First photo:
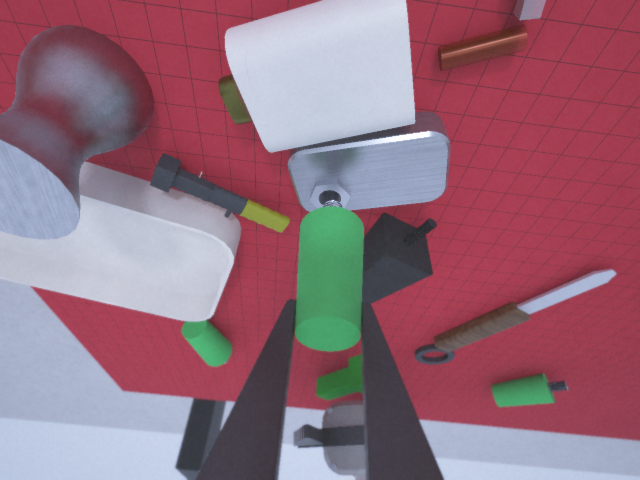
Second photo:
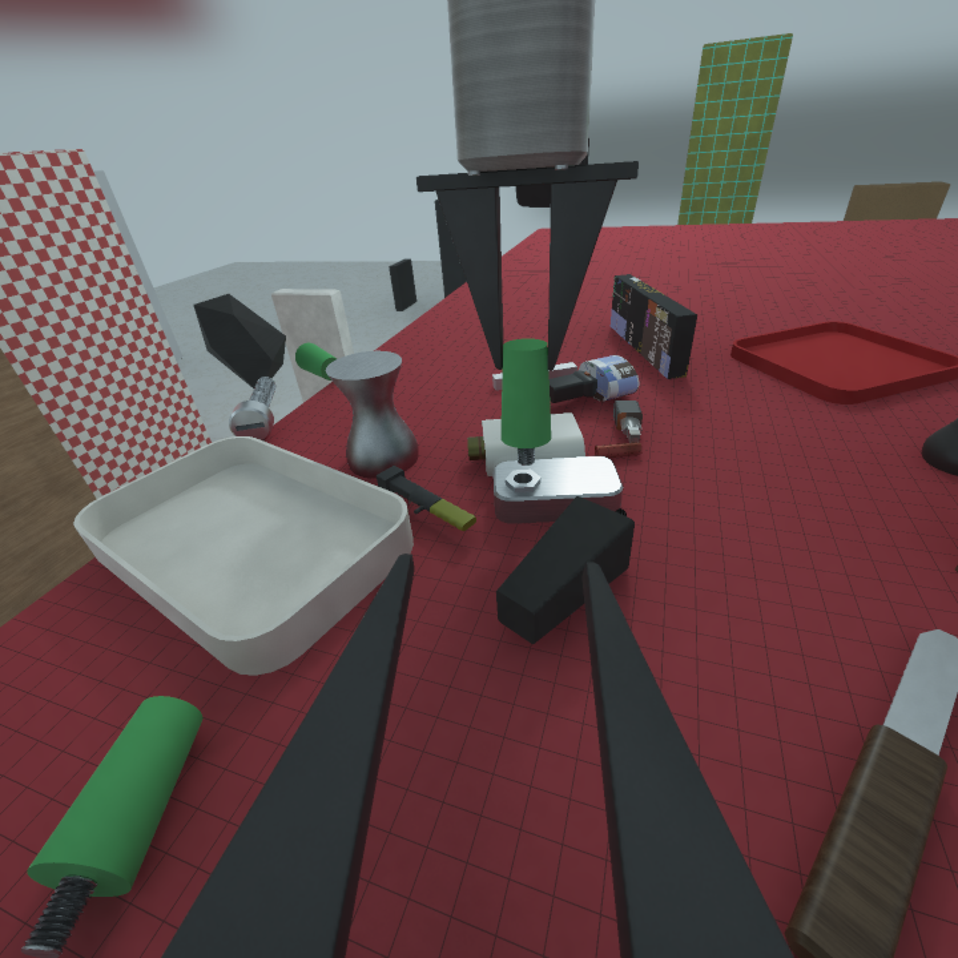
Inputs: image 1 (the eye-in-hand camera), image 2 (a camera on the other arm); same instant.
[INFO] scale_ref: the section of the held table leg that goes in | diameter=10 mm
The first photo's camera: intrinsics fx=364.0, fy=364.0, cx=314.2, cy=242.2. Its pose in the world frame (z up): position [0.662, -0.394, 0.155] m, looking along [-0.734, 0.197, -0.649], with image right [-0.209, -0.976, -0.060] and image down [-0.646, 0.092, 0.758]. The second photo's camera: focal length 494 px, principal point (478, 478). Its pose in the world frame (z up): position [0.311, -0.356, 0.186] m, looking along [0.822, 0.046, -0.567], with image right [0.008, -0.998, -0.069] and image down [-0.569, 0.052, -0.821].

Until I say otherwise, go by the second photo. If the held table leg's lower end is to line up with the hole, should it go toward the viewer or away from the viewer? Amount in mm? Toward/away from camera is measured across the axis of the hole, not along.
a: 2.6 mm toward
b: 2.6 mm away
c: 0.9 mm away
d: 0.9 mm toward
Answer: a

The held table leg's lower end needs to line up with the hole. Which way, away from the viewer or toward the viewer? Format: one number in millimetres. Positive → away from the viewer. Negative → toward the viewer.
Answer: -2.6

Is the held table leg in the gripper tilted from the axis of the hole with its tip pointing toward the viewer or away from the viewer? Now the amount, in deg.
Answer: Toward, 4°

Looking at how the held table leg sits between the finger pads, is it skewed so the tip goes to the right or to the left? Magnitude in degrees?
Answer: 0°

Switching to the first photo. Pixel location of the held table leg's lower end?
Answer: (332, 208)

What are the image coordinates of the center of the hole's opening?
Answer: (329, 198)

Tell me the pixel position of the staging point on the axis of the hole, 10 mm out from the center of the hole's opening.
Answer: (329, 213)

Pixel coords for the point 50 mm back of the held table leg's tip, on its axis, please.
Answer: (329, 295)

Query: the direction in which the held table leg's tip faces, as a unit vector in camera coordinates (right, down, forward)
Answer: [0.06, -0.71, 0.70]

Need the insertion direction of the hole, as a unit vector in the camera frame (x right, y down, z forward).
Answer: [0.06, -0.76, 0.65]

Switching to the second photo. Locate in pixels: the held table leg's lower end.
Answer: (526, 462)

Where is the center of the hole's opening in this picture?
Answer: (522, 478)

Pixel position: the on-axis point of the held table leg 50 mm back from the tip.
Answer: (525, 376)

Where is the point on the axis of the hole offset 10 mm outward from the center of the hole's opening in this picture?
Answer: (522, 463)

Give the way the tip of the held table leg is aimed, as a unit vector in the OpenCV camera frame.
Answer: [0.05, 0.86, 0.51]

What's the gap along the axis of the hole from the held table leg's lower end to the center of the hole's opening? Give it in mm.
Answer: 9.4 mm

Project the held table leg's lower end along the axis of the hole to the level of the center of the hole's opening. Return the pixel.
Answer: (526, 475)

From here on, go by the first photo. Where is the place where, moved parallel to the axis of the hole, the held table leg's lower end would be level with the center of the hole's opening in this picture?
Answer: (333, 194)

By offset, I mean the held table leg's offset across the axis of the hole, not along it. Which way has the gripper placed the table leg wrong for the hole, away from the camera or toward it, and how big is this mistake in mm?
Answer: Toward the camera, 2.9 mm.

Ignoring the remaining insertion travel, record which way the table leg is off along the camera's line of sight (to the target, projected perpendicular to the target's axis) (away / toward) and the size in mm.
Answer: Toward, 2.9 mm

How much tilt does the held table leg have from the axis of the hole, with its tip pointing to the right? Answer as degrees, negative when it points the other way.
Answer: 0
